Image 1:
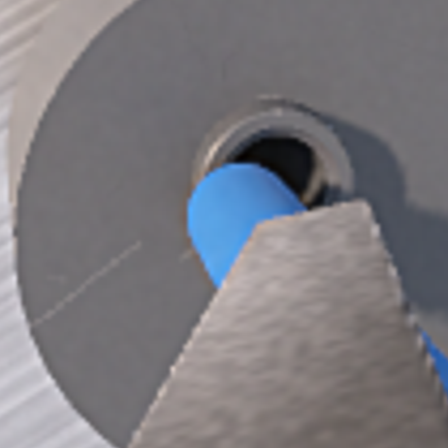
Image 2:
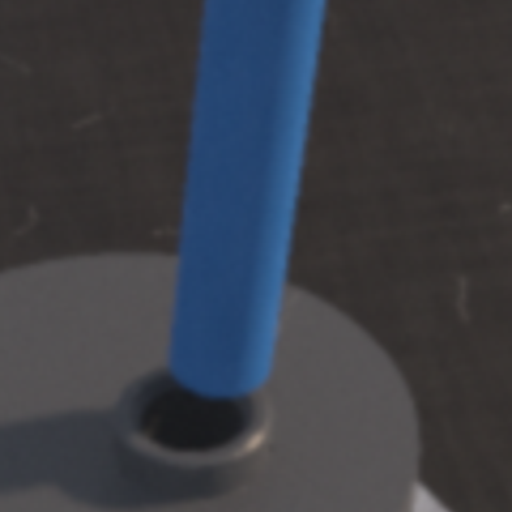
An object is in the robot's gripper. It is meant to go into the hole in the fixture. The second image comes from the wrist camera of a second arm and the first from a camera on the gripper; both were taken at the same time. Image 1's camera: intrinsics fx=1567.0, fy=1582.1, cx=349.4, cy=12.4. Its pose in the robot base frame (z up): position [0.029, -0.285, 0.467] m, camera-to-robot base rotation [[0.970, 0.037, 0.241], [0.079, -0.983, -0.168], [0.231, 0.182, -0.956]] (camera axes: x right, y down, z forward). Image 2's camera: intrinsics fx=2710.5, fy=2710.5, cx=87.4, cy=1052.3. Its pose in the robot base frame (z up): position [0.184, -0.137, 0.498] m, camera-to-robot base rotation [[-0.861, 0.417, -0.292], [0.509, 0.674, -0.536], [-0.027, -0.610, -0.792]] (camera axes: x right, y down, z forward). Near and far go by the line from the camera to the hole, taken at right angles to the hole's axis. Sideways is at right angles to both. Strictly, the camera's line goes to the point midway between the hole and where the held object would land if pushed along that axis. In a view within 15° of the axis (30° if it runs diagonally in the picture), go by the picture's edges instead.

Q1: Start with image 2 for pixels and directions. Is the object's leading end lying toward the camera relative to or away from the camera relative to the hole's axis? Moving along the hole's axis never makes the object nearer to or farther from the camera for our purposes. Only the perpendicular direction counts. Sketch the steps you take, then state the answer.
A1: Image 2: leading end at [218, 369], hole at [191, 411]
Image 1: leading end at [238, 213], hole at [278, 189]
Let g be the gap along the axis, d the offset away from image 2's camera, and s the offset to the right in image 2
s ≈ 2.8 mm
In image 2 it looks 4.3 mm out along the axis: 0.78 g + 0.63 d = 4.3
In image 1 it looks -4.8 mm across the axis (right is positive): -0.93 d - 0.37 s = -4.8
Solving: g = 2.2 mm, d = 4.0 mm
Answer: away
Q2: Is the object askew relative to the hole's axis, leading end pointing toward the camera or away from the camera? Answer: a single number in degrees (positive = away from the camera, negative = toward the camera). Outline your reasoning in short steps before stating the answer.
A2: Leading end at [218, 369]
30 mm back along its center line: [247, 136]
If it were straight, that would be at [221, 121]
The difference has a component of 14.0 px toward the camera
At about 6.0 px/mm, that's 14.0 / 6.0 = 2.3 mm
Its back end leans asin(2.3 / 30) = 4° that way, so its leading end points away from the camera
Answer: 4
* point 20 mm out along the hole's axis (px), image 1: [319, 251]
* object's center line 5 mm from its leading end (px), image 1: [245, 223]
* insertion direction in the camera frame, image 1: [-0.23, -0.18, 0.96]
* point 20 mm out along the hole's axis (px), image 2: [192, 252]
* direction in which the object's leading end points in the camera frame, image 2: [-0.05, 0.54, 0.84]
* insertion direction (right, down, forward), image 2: [0.03, 0.61, 0.79]
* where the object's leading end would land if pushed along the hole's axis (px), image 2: [217, 386]
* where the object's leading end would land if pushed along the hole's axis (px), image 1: [234, 207]
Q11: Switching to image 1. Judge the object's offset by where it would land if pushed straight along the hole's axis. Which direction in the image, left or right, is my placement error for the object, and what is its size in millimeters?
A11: Left, 4.9 mm
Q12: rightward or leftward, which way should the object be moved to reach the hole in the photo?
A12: rightward
